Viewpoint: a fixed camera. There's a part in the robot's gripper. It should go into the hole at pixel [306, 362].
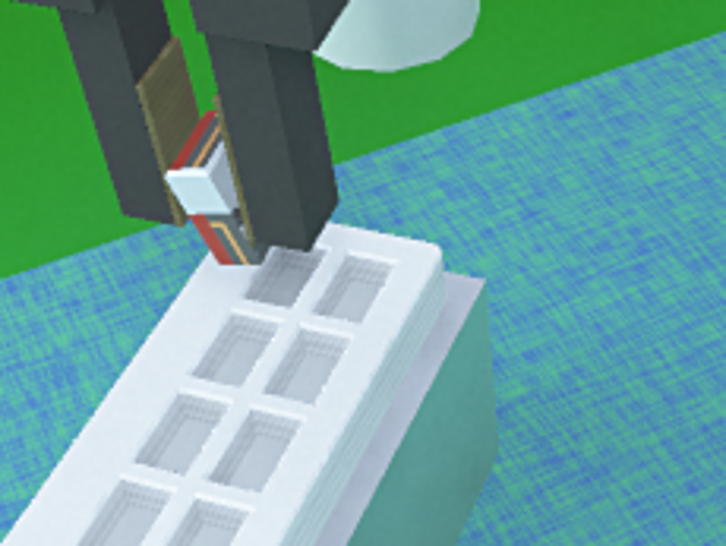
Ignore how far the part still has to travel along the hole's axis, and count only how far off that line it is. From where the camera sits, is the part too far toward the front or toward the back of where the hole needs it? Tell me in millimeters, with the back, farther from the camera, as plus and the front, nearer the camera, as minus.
-7.4 mm

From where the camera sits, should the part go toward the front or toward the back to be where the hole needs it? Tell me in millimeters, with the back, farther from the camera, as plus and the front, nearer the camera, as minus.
+7.4 mm

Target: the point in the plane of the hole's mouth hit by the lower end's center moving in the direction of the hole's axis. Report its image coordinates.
(291, 391)

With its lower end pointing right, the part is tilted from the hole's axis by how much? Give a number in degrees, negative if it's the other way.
15

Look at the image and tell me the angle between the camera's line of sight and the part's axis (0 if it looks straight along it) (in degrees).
54

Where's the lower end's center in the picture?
(261, 234)

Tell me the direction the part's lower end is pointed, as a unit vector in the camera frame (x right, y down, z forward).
[0.29, 0.69, 0.67]

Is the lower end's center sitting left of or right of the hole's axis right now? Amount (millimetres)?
4.2 mm left

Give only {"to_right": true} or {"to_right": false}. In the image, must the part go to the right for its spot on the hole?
{"to_right": true}

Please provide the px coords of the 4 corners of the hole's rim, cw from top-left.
(301, 325), (351, 336), (312, 401), (260, 389)

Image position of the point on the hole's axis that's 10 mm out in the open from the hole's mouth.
(300, 329)

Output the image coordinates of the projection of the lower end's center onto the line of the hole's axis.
(278, 206)

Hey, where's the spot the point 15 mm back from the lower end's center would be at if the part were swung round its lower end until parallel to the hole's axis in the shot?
(249, 174)

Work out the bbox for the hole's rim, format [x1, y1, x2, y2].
[260, 325, 351, 401]
